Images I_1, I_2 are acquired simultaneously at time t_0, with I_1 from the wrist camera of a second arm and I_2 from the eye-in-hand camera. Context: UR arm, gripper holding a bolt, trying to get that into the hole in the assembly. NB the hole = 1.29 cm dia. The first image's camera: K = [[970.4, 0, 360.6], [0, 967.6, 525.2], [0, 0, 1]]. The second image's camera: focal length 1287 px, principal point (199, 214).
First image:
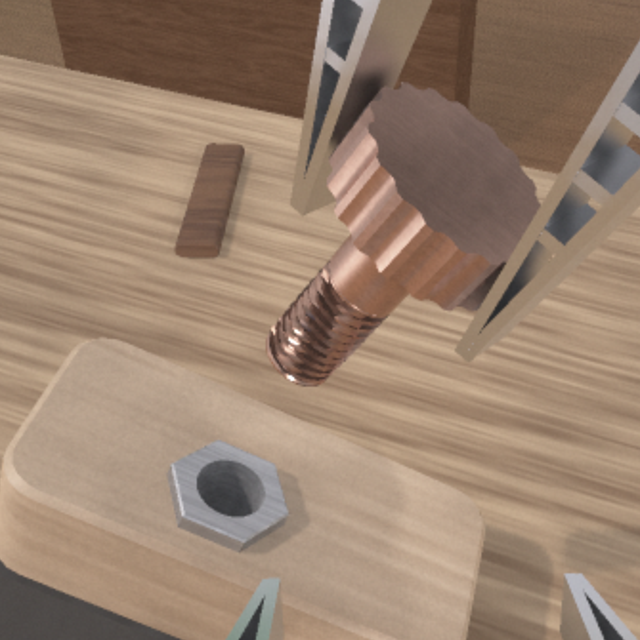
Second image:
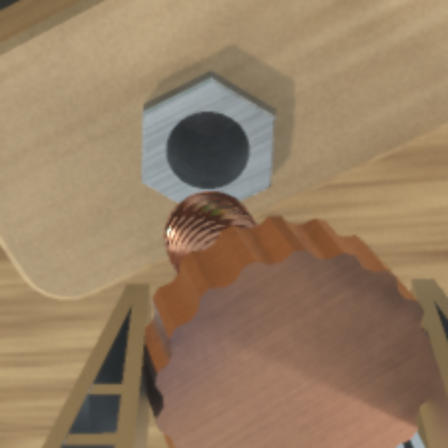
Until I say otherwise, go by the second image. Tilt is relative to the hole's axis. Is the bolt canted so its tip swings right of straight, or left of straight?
Left
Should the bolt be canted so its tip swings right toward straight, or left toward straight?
Right
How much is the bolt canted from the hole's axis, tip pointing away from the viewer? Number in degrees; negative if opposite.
4
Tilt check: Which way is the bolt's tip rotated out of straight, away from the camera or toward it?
The tip is rotated 4° away from the camera.
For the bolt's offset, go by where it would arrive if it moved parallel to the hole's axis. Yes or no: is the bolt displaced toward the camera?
Yes
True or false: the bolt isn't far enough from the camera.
True
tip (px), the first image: (296, 356)
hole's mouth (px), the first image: (231, 488)
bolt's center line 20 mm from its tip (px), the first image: (366, 279)
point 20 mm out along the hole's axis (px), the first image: (262, 417)
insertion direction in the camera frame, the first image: [-0.36, 0.56, 0.75]
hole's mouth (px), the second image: (207, 150)
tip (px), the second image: (207, 232)
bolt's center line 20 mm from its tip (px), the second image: (244, 295)
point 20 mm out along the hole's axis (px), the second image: (207, 205)
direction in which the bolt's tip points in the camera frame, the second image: [-0.21, -0.35, 0.91]
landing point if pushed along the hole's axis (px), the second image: (207, 136)
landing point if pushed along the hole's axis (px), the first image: (240, 482)
